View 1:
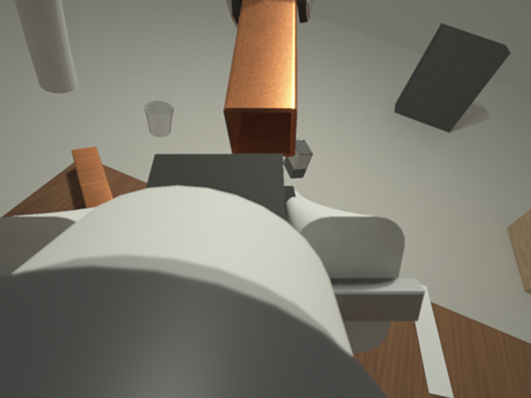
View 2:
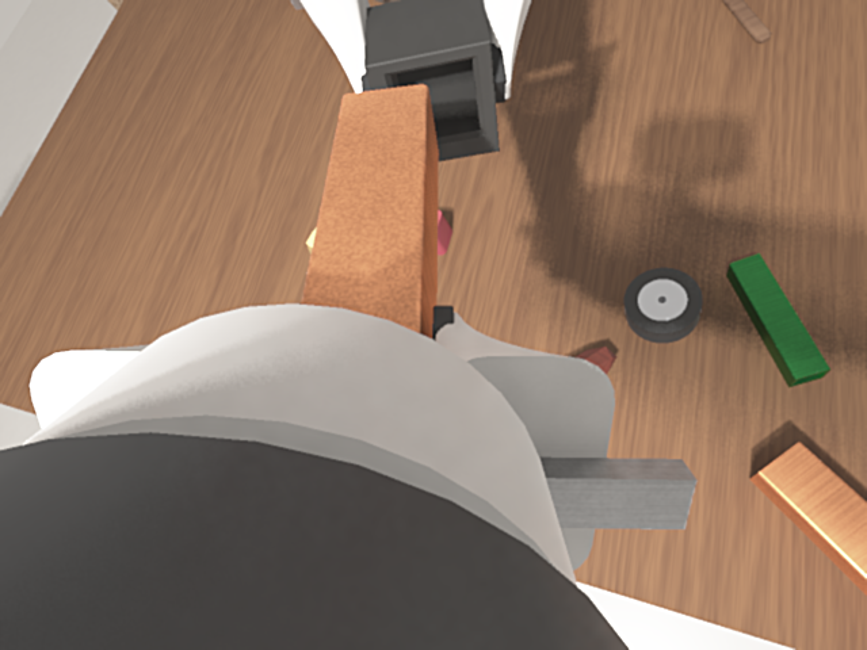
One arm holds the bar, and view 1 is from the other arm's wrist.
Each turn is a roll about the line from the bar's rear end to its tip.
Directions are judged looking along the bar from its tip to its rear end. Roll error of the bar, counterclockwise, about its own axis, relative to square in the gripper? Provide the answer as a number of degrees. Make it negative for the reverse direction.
-8

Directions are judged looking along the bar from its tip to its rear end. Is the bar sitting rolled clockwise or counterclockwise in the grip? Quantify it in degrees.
8 deg clockwise

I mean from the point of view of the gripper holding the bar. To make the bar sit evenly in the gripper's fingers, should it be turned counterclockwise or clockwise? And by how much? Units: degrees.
8 deg clockwise

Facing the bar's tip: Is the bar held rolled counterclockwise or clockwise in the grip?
clockwise
